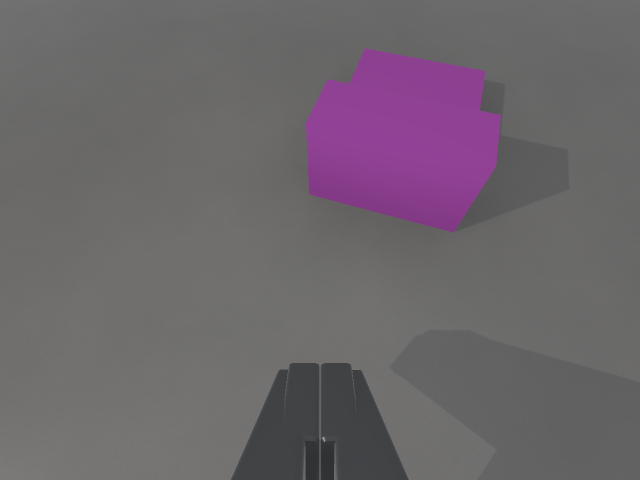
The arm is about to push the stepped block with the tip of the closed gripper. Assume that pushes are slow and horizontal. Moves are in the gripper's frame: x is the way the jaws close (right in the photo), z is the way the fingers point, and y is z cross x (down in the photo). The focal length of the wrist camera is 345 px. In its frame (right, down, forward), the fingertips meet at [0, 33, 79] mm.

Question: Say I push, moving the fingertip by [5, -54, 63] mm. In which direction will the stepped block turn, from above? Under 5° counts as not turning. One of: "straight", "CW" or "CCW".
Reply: CW

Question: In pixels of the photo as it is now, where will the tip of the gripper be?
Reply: [334, 127]

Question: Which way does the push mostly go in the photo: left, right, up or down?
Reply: up

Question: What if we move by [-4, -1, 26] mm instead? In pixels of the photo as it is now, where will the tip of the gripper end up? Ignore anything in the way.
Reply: [307, 317]

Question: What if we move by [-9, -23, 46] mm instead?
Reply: [293, 226]

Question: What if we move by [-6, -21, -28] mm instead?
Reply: [271, 407]

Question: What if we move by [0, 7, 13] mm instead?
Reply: [319, 369]
